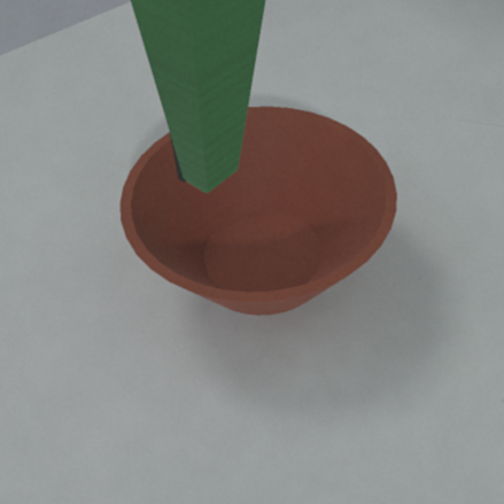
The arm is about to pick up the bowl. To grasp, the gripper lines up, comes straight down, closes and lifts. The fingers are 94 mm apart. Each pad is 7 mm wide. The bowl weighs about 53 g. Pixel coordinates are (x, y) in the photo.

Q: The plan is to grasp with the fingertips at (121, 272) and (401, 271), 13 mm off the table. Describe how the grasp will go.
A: It's held firmly, and lifts cleanly.
